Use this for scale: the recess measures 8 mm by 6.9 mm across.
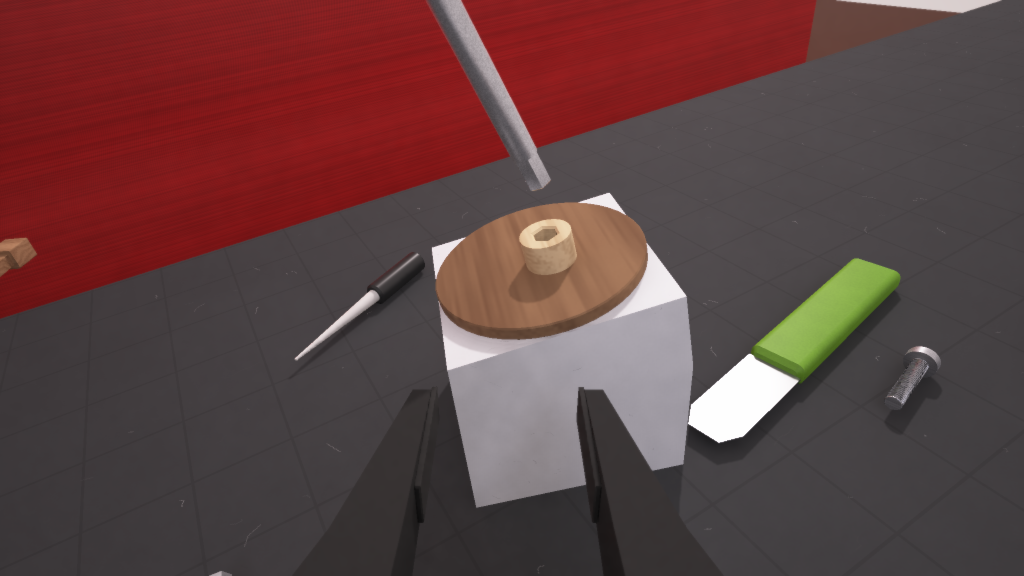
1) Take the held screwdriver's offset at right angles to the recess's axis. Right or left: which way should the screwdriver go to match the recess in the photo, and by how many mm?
Left, 2.1 mm

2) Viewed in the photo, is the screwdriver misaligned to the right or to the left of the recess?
Right

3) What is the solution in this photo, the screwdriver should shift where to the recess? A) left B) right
A

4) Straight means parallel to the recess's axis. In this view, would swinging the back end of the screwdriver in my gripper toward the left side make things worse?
Yes

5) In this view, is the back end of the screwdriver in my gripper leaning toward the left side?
Yes

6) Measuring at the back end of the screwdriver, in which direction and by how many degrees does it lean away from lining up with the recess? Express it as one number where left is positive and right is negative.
+12.7°

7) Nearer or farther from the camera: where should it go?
farther
